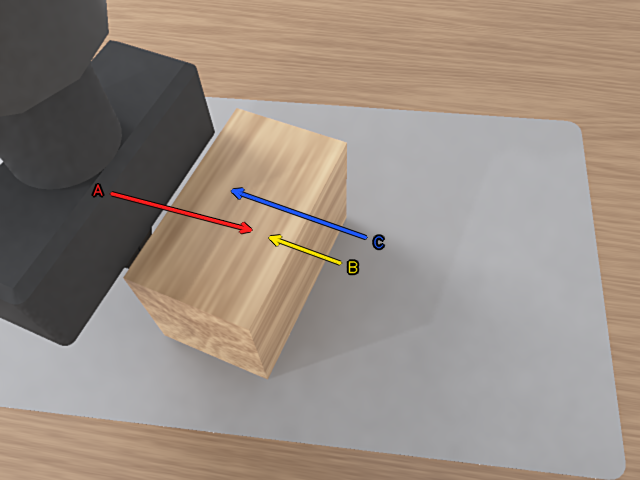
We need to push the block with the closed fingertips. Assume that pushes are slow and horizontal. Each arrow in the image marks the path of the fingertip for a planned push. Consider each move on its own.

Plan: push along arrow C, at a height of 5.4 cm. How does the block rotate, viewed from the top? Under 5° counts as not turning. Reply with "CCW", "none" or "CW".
CCW

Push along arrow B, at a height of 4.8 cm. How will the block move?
It slides along with almost no turn.
